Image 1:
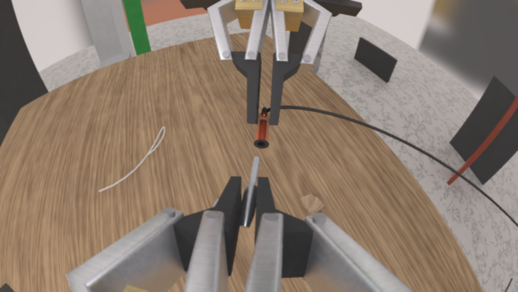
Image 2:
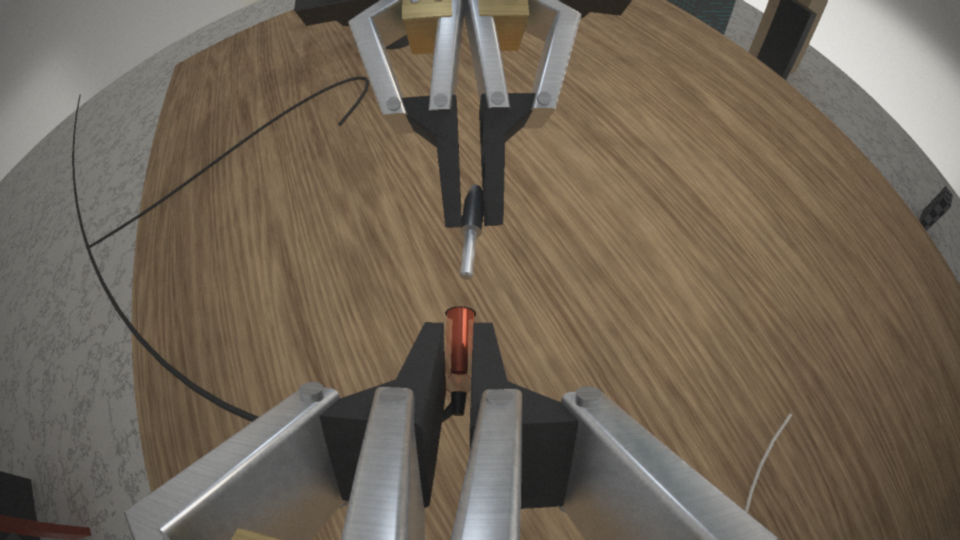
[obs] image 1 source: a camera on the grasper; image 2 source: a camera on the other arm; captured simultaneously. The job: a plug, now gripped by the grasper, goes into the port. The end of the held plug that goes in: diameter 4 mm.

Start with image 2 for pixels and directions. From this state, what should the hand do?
Swing the plug's tail end 4.0 degrees left, pivoting on its tip. Shift the plug 0.001 m left and 0.003 m away from the camera. Then push it straight in.
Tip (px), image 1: x=257, y=157
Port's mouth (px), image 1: x=261, y=144
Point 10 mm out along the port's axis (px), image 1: x=260, y=158
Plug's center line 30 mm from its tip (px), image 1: x=247, y=209
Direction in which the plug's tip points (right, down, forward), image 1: [0.15, -0.80, 0.58]
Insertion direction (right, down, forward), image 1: [0.08, -0.80, 0.59]
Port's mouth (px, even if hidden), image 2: x=460, y=313
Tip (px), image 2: x=466, y=277
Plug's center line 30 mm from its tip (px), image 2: x=473, y=206
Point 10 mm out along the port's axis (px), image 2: x=461, y=284
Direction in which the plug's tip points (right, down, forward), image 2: [-0.07, 0.81, -0.58]
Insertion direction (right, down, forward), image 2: [0.00, 0.82, -0.57]
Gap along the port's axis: 0.011 m
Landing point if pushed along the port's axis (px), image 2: x=465, y=309
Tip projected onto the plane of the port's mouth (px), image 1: x=258, y=141
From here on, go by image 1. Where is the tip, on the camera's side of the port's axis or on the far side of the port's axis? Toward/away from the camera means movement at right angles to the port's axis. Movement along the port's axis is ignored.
Camera's side
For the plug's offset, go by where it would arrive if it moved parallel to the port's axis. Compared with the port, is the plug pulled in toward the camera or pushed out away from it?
Pulled in
